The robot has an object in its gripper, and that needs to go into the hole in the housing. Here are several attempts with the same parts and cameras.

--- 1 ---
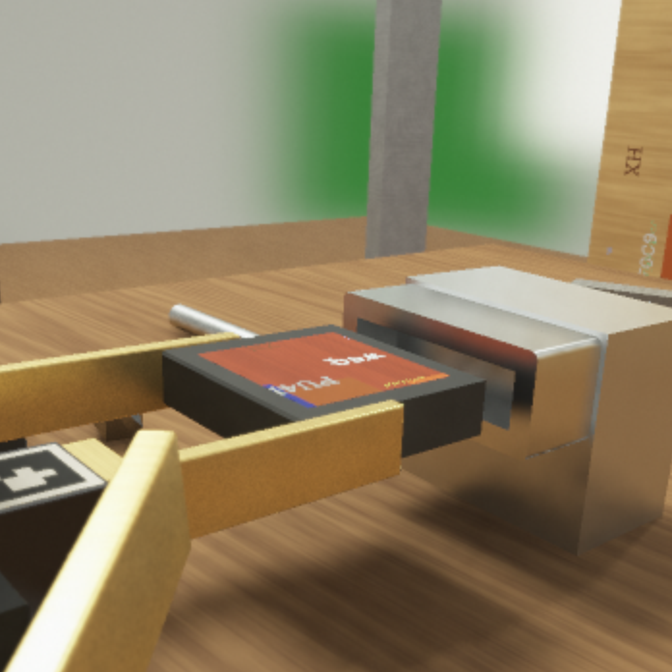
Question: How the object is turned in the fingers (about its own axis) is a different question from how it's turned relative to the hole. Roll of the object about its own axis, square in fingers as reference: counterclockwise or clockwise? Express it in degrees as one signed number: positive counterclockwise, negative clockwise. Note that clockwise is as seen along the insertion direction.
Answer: 0.0
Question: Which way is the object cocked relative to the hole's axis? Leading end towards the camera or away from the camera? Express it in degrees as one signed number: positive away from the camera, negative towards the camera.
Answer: 0.0
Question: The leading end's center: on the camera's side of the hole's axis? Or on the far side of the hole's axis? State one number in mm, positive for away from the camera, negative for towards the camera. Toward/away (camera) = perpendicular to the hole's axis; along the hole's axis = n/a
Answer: 0
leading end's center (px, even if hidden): [403, 375]
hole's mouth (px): [427, 369]

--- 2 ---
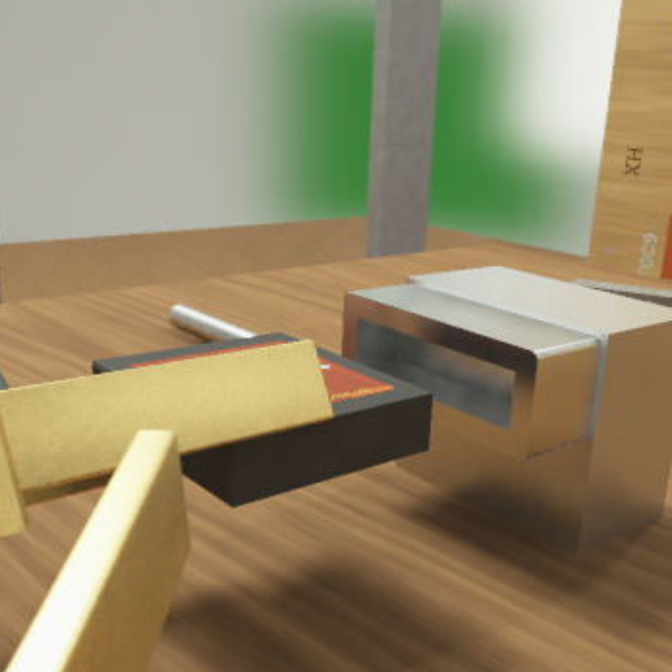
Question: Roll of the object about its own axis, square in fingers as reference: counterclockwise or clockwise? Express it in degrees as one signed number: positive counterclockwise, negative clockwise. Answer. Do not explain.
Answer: -28.5
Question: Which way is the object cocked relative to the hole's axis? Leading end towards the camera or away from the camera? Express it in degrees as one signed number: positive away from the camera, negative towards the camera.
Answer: 0.0
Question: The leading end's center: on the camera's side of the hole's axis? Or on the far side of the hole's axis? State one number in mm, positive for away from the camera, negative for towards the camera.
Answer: 0
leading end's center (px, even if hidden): [351, 386]
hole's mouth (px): [427, 369]

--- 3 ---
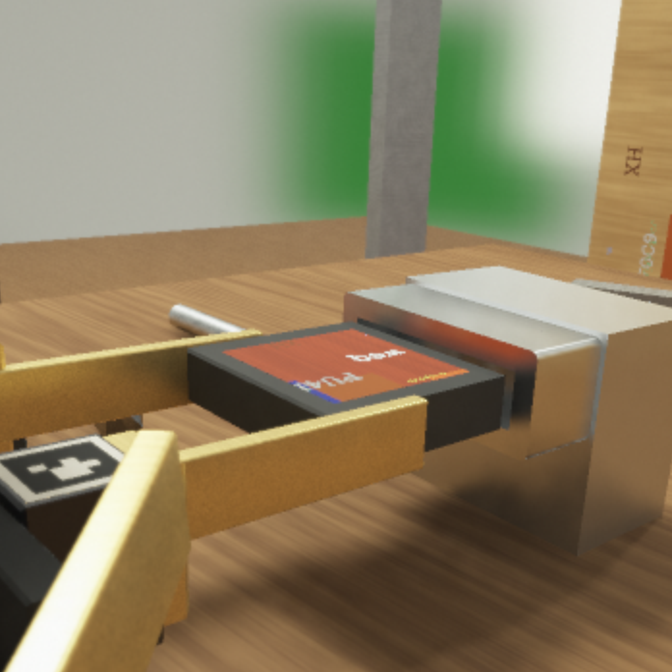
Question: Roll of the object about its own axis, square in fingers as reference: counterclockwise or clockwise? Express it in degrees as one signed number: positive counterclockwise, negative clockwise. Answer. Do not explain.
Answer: 0.0
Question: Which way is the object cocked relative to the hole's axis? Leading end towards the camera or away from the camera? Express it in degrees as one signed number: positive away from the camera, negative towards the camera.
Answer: -0.2
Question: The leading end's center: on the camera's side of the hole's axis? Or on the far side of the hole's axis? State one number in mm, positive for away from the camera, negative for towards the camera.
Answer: 0
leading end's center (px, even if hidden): [422, 370]
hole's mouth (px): [427, 369]
